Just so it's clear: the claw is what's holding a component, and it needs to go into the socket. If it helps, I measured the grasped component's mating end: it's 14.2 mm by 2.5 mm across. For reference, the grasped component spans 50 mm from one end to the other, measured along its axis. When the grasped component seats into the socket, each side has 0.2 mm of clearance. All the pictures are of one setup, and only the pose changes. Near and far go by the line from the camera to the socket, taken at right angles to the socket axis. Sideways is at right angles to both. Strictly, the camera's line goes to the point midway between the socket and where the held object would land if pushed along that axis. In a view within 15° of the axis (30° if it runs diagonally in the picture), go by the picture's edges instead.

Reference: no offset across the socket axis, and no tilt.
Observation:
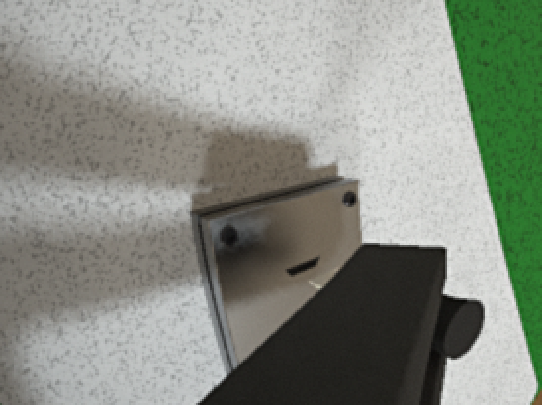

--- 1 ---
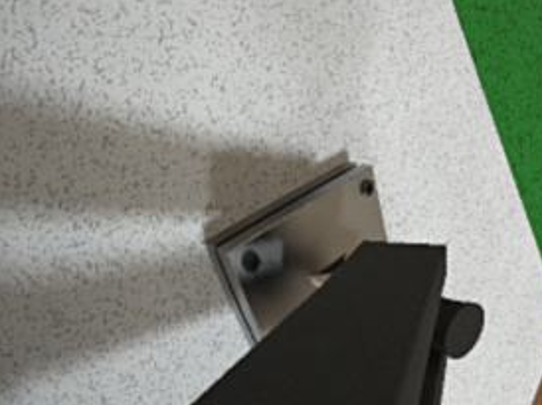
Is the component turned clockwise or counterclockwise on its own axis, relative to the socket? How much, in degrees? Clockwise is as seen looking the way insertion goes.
25 degrees clockwise
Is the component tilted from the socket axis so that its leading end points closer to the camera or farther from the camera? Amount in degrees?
1 degree farther
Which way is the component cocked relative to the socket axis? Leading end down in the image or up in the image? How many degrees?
1 degree up
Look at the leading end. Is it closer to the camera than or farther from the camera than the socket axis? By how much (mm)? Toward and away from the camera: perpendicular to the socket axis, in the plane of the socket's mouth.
1.2 mm closer
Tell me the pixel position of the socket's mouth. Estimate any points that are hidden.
(331, 268)
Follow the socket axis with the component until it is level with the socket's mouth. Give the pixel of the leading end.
(325, 277)

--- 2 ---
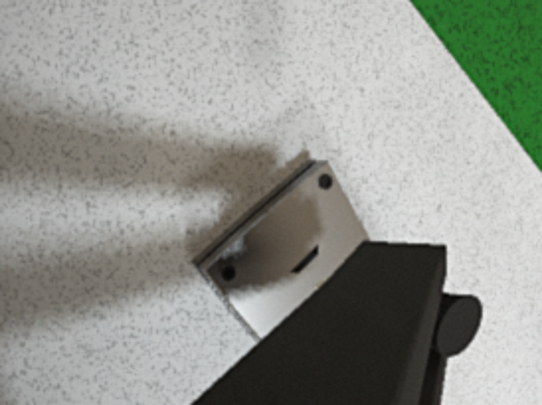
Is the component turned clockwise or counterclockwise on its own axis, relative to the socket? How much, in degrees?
18 degrees clockwise
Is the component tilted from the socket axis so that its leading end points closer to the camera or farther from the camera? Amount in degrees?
2 degrees closer
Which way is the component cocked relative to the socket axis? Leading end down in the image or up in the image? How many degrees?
2 degrees up
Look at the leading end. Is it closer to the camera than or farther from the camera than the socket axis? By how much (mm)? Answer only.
3.5 mm closer
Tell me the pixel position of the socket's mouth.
(306, 260)
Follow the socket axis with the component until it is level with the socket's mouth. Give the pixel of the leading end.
(295, 267)

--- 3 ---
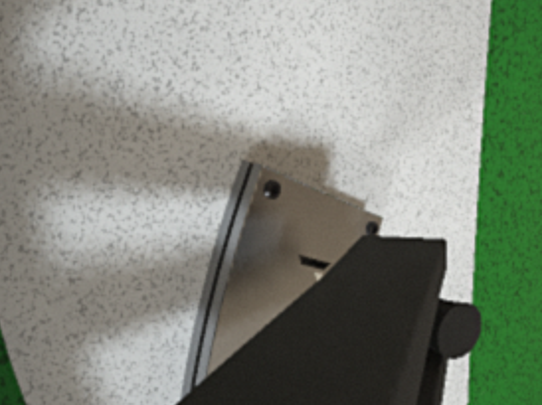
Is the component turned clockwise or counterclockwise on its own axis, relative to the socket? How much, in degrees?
0 degrees
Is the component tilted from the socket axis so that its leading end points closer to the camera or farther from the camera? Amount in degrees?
4 degrees farther
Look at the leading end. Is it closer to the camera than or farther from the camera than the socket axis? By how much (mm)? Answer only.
1.8 mm closer
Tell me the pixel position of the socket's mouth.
(314, 263)
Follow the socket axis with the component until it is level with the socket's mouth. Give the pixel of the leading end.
(307, 269)

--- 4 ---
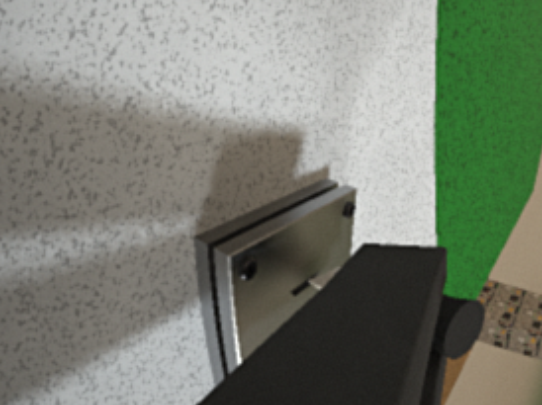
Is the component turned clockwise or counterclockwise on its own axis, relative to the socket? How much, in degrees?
0 degrees
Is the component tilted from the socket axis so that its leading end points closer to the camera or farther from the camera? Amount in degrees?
18 degrees farther
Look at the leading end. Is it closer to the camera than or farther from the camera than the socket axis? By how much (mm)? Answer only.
4.6 mm farther
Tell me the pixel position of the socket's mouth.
(305, 285)
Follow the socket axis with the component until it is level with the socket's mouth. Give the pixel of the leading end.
(317, 273)

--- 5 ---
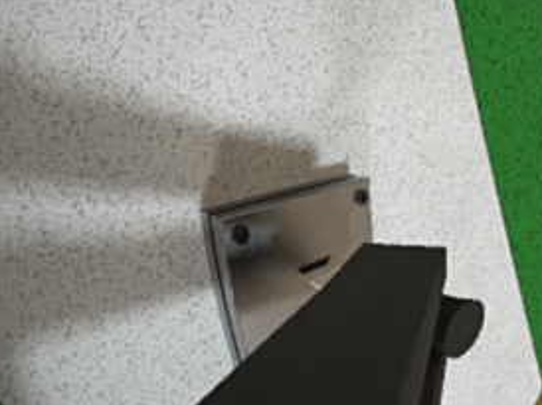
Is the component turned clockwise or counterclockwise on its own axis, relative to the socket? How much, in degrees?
0 degrees
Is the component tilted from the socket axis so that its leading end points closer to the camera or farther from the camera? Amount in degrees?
0 degrees
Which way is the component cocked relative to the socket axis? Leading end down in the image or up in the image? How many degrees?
0 degrees
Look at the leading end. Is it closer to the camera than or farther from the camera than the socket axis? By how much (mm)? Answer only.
0.9 mm closer
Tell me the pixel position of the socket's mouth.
(315, 265)
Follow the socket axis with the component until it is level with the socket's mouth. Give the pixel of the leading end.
(311, 270)

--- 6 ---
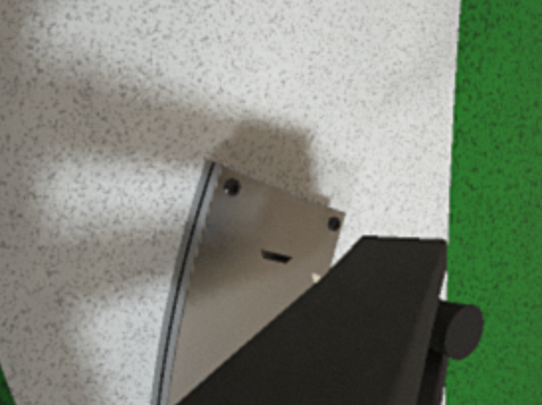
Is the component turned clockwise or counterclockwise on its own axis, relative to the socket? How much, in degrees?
0 degrees
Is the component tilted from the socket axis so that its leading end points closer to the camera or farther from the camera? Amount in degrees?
0 degrees
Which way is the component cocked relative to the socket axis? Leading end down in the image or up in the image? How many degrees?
0 degrees
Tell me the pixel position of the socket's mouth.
(276, 257)
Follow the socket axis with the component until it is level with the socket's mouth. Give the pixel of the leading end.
(275, 257)

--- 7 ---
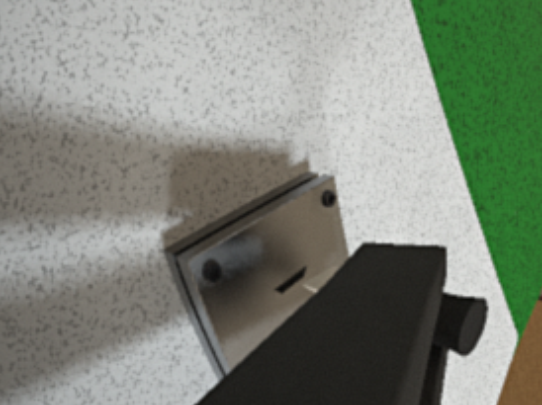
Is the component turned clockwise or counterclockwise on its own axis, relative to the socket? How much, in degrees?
9 degrees clockwise
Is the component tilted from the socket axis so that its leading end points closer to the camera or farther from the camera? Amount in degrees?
1 degree closer
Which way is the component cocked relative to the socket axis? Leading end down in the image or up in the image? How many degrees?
2 degrees up
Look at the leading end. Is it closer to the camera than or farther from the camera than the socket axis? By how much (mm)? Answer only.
3.7 mm farther
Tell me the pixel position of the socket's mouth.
(292, 281)
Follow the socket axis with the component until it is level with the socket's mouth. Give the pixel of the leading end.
(303, 273)
